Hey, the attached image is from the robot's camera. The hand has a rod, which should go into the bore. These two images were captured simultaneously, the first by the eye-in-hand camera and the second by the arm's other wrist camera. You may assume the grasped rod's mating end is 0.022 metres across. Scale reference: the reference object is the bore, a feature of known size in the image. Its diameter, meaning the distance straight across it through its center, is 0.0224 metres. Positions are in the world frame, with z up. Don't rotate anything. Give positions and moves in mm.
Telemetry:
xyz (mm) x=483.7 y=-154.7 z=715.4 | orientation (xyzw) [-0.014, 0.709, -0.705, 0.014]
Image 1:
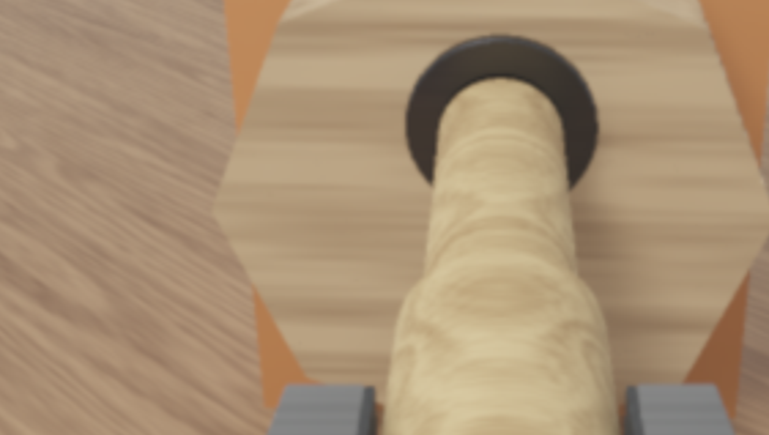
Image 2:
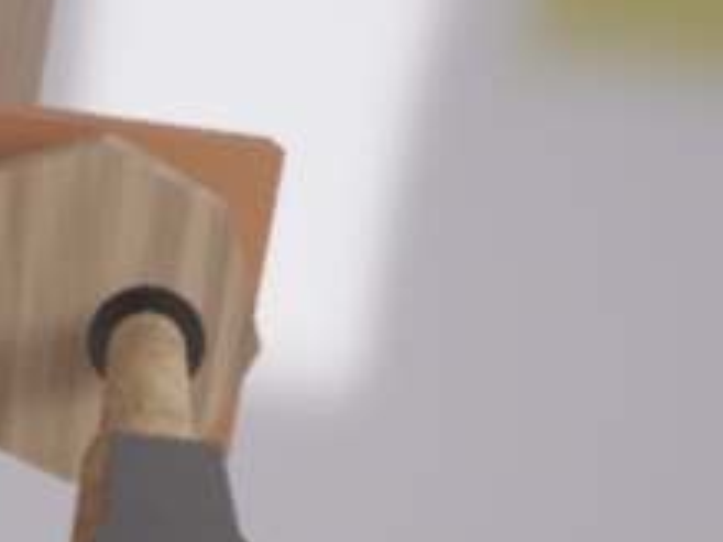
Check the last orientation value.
[-0.014, 0.709, -0.705, 0.014]
